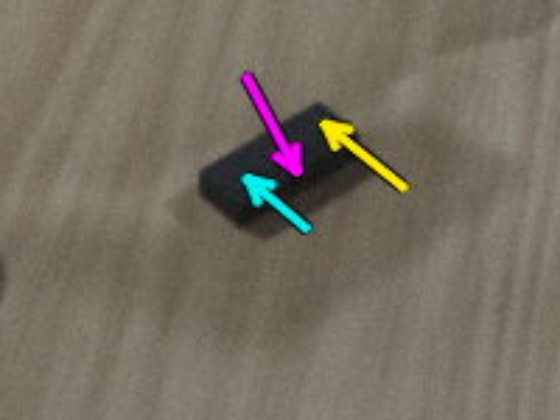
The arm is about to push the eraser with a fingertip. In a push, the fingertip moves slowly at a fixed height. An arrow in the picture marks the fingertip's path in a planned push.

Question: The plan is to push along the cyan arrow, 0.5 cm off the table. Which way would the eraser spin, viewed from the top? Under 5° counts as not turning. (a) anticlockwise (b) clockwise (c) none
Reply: b
